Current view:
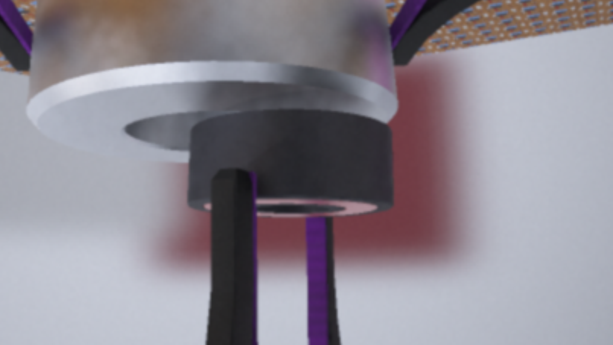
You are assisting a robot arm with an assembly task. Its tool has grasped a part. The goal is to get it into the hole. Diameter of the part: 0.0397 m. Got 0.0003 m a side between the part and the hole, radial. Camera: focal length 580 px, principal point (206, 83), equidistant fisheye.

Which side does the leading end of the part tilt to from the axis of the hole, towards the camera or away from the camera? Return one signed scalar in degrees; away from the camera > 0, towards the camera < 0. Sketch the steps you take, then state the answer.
If it were straight, the part would be seen about 78° from end-on
It's seen about 77° from end-on
Its back end leans 78 - 77 = 1° towards the camera, so its leading end points away from the camera
Final answer: +1
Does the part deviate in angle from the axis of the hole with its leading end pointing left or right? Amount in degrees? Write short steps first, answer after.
Leading end at (291, 135)
10 mm back along its center line: (290, 185)
If it were straight, that would be at (293, 186)
The difference has a component of 2.7 px left
At about 5.15 px/mm, that's 2.7 / 5.15 = 0.5 mm
Its back end leans asin(0.5 / 10) = 3° that way, so its leading end points right
Final answer: 3° right
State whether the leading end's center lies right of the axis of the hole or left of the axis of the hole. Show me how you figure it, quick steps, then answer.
Leading end at (291, 135), hole at (214, 134)
Gap along the axis ≈ 4.0 mm
Pushed straight in, it lands at (290, 116)
Its miss has a component of 76.2 px right
Scale that way ≈ 4.74 px/mm
Offset = 76.2 / 4.74 = 16.1 mm
Final answer: right
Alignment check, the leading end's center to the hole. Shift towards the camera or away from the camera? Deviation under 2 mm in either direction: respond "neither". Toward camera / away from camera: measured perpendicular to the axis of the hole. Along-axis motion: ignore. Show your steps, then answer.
Leading end at (291, 135), hole at (214, 134)
Gap along the axis ≈ 4.0 mm
Pushed straight in, it lands at (290, 116)
Its miss has a component of 16.0 px towards the camera
Scale that way ≈ 1.08 px/mm
Offset = 16.0 / 1.08 = 14.8 mm
Final answer: away
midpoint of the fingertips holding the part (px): (284, 186)
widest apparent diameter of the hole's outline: 180 px
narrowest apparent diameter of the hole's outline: 39 px
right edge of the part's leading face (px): (389, 136)
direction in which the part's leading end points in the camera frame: [0.04, -0.95, 0.31]
